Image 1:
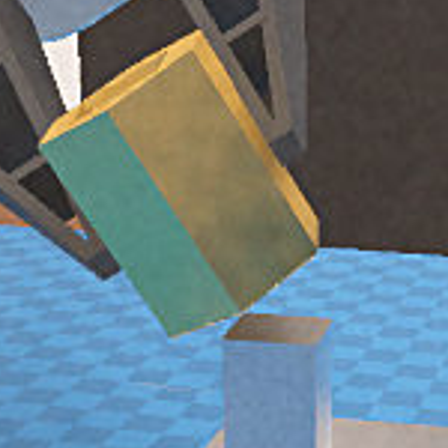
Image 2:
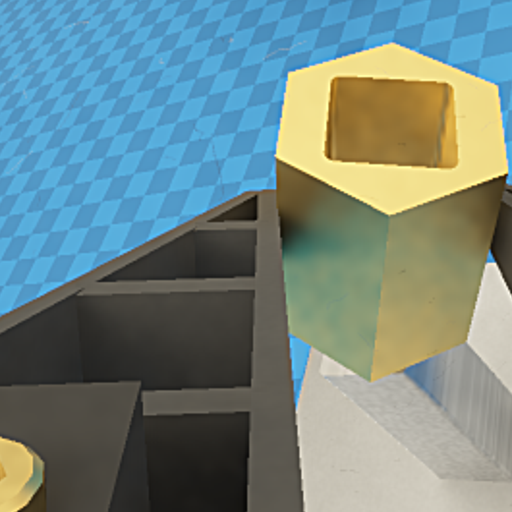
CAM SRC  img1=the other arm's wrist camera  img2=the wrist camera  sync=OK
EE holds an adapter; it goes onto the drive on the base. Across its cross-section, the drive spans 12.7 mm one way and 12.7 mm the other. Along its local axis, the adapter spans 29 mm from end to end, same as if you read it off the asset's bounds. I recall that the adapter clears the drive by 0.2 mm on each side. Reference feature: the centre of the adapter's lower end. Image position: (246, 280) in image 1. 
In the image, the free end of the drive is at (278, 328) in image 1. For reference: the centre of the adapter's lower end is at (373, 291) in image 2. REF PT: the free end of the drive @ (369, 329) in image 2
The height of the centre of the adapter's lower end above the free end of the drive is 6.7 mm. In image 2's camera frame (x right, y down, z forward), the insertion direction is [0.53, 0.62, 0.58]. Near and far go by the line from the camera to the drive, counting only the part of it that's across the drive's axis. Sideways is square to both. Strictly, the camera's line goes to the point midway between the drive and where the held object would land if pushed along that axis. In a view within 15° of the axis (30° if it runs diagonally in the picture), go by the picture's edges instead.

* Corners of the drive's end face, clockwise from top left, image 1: (244, 312), (334, 318), (315, 345), (220, 339)
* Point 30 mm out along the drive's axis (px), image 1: (278, 98)
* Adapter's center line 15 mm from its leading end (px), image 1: (183, 184)
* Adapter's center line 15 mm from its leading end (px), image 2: (381, 211)
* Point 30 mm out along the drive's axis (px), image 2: (240, 200)
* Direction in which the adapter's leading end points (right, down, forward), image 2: [0.00, 0.74, 0.68]
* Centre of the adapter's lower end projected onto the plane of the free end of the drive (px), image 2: (397, 317)
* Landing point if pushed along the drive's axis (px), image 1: (247, 329)
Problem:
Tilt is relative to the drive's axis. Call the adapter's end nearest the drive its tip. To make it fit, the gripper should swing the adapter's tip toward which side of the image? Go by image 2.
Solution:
Right
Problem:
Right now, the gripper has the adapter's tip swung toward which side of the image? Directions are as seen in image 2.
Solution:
Left
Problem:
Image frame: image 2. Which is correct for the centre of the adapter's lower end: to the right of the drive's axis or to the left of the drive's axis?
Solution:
Right
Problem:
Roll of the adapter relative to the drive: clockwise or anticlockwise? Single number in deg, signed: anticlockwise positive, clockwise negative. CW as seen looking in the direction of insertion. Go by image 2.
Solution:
10
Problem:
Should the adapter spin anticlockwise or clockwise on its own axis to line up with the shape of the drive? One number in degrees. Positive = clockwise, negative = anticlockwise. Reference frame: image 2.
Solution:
10
